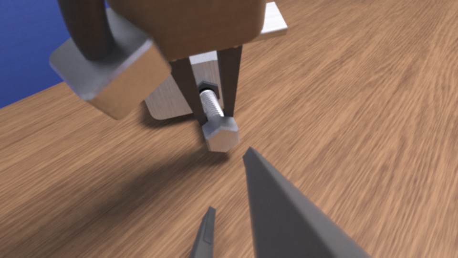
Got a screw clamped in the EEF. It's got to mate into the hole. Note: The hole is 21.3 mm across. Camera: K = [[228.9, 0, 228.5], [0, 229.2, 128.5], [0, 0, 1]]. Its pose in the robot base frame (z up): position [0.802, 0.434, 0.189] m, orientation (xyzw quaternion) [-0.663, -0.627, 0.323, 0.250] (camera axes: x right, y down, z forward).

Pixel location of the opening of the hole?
x=206, y=95
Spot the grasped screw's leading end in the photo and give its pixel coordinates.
x=207, y=97
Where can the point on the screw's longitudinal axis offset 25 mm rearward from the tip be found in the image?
x=212, y=110
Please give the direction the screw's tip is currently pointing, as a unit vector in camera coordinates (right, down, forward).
[-0.28, -0.65, 0.70]
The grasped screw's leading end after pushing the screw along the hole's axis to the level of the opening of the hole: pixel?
x=206, y=93
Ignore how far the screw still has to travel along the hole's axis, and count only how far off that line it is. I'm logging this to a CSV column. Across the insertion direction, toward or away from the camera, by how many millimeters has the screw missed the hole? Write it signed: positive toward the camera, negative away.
2.8
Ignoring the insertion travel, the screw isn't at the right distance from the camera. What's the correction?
Move it farther from the camera.
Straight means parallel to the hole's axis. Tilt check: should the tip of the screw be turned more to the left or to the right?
right
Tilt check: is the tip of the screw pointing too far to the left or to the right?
left
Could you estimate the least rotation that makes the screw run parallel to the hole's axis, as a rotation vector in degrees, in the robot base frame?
[1, -3, -4]
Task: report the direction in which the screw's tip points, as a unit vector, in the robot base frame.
[-0.96, -0.27, 0.05]
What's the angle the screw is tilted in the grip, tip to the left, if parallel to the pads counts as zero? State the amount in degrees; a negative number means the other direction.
+4
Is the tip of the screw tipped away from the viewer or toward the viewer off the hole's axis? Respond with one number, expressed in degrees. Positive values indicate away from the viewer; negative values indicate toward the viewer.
-3
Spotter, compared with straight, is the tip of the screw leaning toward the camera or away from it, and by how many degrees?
Toward the camera, 3°
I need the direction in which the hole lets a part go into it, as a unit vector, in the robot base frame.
[-0.98, -0.21, 0.00]
